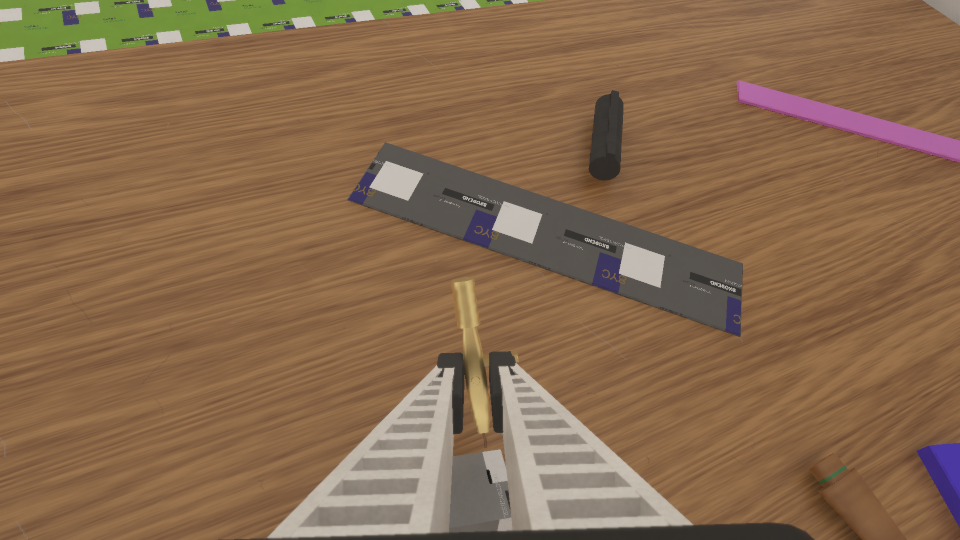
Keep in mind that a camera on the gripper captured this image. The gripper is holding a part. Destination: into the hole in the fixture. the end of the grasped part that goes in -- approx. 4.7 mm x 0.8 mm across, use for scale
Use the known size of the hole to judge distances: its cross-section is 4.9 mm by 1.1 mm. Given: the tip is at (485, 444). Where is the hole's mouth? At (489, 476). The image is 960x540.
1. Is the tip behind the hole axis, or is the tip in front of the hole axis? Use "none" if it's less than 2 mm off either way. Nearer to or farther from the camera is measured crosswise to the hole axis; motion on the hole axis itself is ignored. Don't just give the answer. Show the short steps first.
Tip at (485, 444), hole at (489, 476)
Gap along the axis ≈ 6.0 mm
Pushed straight in, it lands at (483, 456)
Its miss has a component of 18.9 px away from the viewer
Scale that way ≈ 2.91 px/mm
Offset = 18.9 / 2.91 = 6.5 mm
Answer: Behind
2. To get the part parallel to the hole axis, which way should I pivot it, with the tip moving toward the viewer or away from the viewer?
Away
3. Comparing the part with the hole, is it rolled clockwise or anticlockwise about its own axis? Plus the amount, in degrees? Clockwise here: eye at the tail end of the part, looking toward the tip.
Clockwise, 12°
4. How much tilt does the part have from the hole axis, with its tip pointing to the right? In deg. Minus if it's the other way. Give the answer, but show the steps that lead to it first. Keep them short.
Tip at (485, 444)
50 mm back along its center line: (462, 283)
If it were straight, that would be at (505, 325)
The difference has a component of 53.1 px to the left
At about 3.71 px/mm, that's 53.1 / 3.71 = 14.3 mm
Its tail end leans asin(14.3 / 50) = 17° that way, so its tip points to the right
Answer: 17
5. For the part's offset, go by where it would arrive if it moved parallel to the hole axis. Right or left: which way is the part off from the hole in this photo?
It's off to the left.
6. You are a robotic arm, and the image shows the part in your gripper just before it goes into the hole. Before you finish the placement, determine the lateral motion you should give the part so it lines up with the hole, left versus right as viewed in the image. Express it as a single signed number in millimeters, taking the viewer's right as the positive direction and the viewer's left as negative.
+2.7 mm
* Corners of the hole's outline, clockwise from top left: (485, 469), (489, 469), (493, 483), (489, 484)
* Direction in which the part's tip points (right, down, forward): [0.13, 0.98, 0.15]
